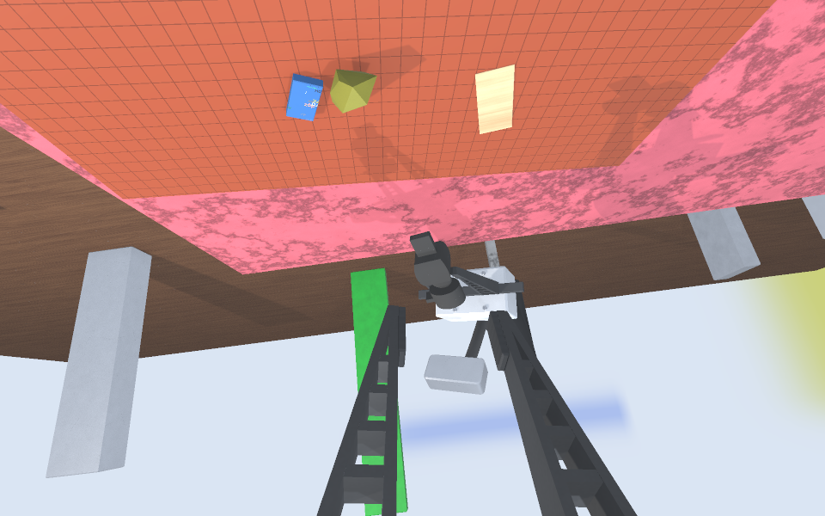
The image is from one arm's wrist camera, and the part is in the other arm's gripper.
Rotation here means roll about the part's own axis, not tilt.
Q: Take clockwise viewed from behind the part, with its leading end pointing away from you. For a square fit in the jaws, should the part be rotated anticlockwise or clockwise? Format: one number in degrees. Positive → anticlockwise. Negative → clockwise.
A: 9

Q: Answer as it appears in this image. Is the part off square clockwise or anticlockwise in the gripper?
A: anticlockwise

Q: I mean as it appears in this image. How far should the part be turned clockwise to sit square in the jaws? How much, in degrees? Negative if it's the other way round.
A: 9
